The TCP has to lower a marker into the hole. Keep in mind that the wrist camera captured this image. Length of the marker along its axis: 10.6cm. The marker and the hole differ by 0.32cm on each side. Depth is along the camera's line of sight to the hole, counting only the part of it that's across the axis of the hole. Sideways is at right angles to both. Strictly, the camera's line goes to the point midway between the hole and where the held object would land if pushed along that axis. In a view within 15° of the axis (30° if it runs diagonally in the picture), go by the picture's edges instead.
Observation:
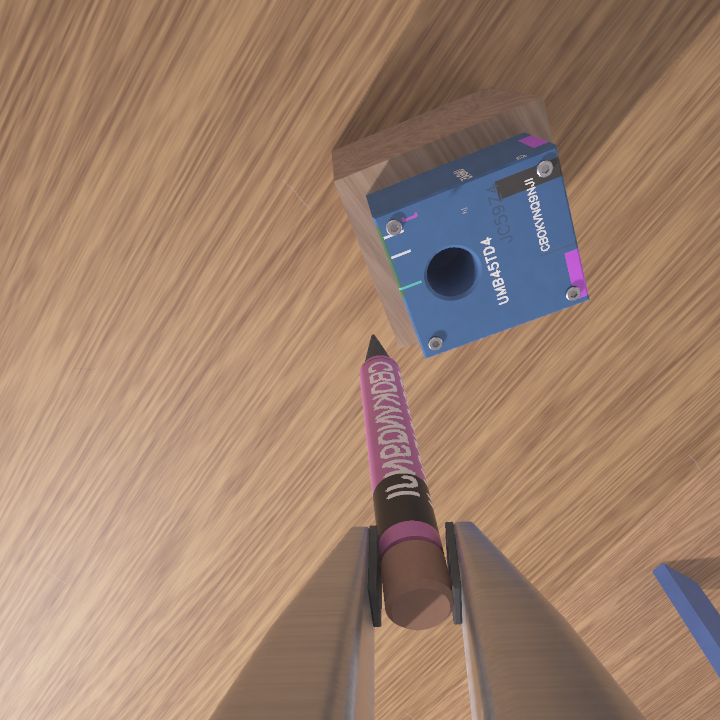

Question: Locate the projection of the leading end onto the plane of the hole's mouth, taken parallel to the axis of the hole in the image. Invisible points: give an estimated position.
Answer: (368, 309)

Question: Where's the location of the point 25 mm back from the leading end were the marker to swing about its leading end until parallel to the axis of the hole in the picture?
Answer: (379, 372)

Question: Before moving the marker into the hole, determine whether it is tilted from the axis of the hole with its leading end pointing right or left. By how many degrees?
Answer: 0 degrees

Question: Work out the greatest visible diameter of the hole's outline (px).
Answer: 53

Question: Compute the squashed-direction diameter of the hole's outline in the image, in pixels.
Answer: 48

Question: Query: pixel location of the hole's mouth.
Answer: (453, 273)

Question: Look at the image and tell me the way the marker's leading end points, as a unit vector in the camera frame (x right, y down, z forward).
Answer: [-0.05, -0.45, 0.89]

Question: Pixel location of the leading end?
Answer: (373, 335)

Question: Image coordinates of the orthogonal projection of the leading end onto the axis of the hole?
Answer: (466, 296)

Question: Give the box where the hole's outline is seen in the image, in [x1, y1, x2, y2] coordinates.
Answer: [427, 248, 478, 297]

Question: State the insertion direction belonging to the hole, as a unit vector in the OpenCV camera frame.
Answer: [-0.05, -0.45, 0.89]

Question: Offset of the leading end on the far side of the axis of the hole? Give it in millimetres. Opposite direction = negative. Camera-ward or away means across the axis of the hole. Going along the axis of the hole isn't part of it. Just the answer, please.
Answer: 1.4

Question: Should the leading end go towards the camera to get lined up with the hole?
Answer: yes
